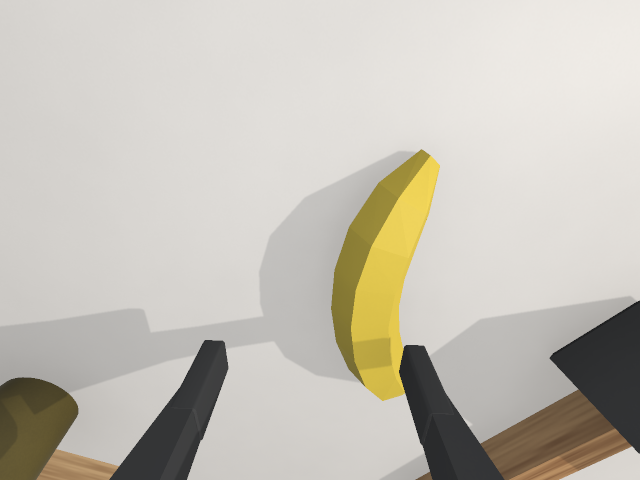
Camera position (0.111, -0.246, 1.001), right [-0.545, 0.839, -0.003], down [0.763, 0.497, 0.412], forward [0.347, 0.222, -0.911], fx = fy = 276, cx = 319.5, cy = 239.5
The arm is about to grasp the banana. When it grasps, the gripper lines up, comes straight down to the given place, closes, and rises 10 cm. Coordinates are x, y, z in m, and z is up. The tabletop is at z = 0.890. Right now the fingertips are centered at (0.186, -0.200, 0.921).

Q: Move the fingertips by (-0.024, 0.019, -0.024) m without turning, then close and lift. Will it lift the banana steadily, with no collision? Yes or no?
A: Yes

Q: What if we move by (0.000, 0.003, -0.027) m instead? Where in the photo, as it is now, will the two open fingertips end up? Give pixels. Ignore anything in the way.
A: (249, 313) and (391, 317)

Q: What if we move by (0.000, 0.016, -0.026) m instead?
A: (272, 325) and (411, 329)

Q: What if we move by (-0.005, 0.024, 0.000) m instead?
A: (285, 371) and (453, 375)

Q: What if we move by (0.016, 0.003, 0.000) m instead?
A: (218, 381) and (382, 385)

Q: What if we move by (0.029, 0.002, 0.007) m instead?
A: (196, 412) and (364, 416)

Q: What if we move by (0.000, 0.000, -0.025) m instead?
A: (243, 313) and (387, 317)

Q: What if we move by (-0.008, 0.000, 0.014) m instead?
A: (224, 372) and (426, 377)
